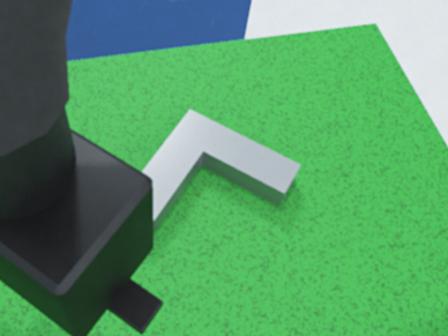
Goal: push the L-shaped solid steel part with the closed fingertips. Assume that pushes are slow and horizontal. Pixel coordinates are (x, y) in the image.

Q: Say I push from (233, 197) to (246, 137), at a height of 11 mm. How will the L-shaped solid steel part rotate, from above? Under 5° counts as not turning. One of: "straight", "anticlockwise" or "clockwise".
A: anticlockwise
